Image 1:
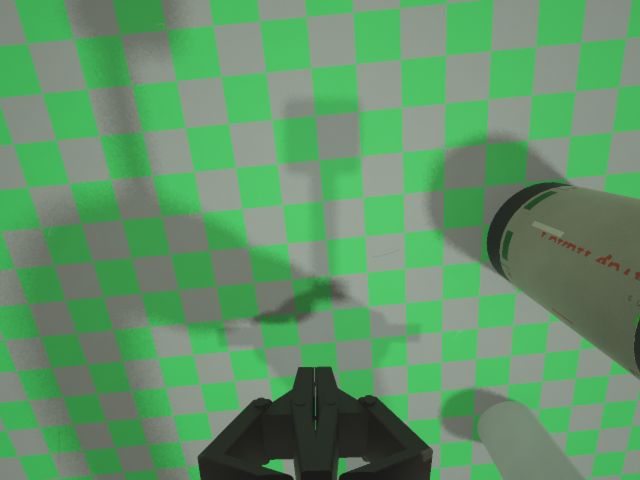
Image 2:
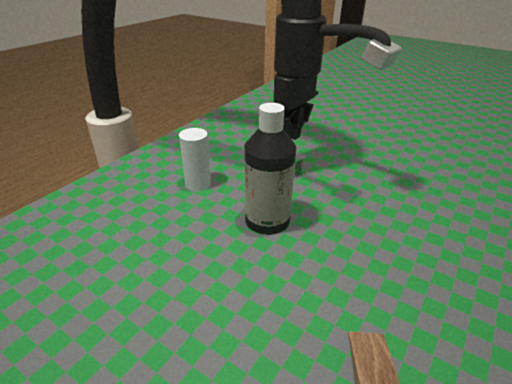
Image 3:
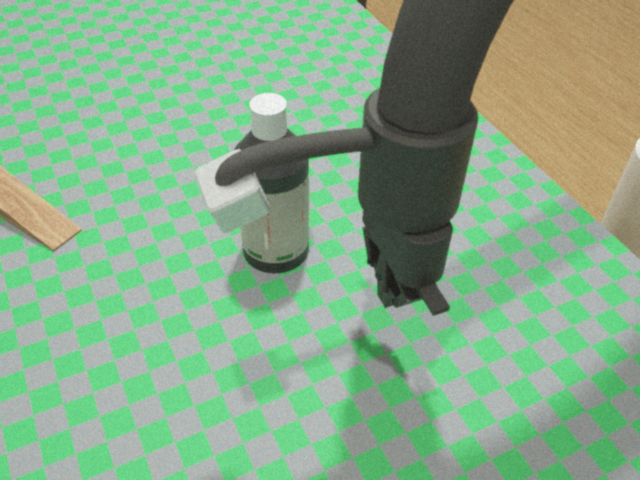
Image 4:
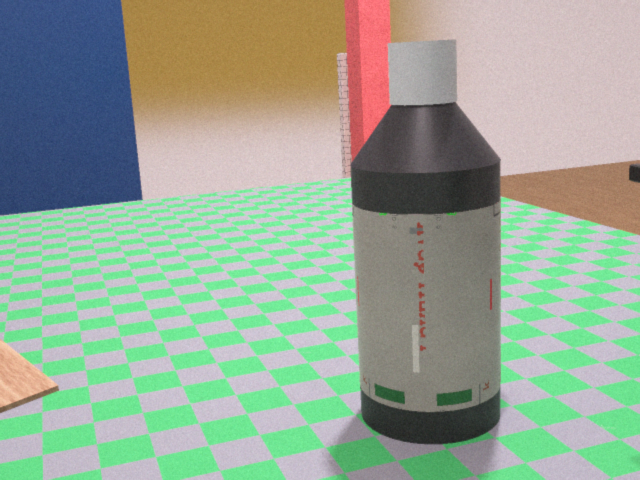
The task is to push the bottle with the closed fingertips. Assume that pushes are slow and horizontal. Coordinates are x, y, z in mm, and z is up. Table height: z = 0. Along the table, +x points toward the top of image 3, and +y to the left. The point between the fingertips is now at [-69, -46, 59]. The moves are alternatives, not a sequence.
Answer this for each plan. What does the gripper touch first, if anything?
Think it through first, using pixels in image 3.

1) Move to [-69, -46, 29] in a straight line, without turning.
Path of the gripper's tip: [393, 297] to [390, 320]
Height above the table: 59 mm to 29 mm
Nothing is in the way.
Answer: Nothing

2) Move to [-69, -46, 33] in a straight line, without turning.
Path of the gripper's tip: [393, 297] to [390, 317]
Height above the table: 59 mm to 33 mm
Nothing is in the way.
Answer: Nothing
